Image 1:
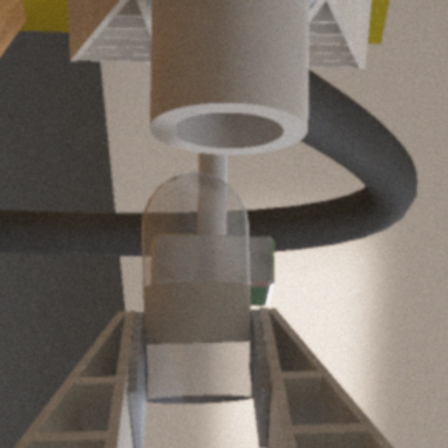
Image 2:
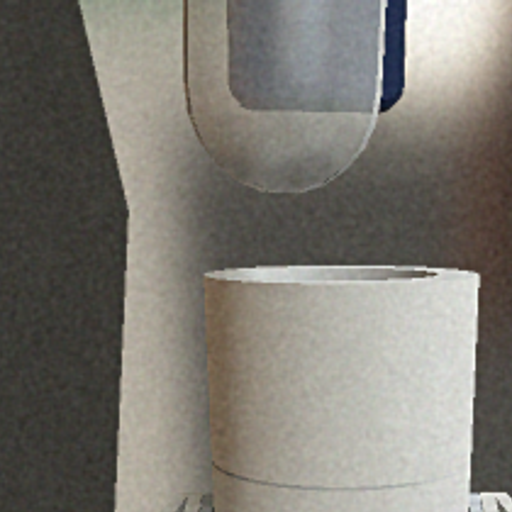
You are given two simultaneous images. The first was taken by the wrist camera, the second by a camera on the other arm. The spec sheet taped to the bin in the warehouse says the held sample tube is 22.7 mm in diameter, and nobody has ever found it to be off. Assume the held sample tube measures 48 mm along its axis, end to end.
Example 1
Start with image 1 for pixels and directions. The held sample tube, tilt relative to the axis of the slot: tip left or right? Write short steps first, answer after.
Tip at (193, 175)
30 mm back along its center line: (197, 315)
If it were straight, that would be at (191, 315)
The difference has a component of 5.9 px right
At about 4.7 px/mm, that's 5.9 / 4.7 = 1.3 mm
Its rear end leans asin(1.3 / 30) = 2° that way, so its tip points left
So: Left

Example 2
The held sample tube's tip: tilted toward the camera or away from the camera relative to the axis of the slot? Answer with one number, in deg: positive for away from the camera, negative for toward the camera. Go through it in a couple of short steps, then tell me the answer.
If it were straight, the held sample tube would be seen about 76° from end-on
It's seen about 75° from end-on
Its rear end leans 76 - 75 = 1° toward the camera, so its tip points away from the camera
So: 1
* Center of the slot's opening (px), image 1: (228, 131)
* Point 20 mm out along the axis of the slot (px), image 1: (226, 225)
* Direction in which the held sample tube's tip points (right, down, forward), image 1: [-0.03, -1.00, 0.01]
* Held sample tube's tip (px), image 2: (280, 192)
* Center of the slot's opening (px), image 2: (341, 273)
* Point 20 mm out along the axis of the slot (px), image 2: (341, 93)
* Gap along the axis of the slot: 9.3 mm
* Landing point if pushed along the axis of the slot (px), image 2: (282, 273)
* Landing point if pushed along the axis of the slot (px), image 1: (194, 131)
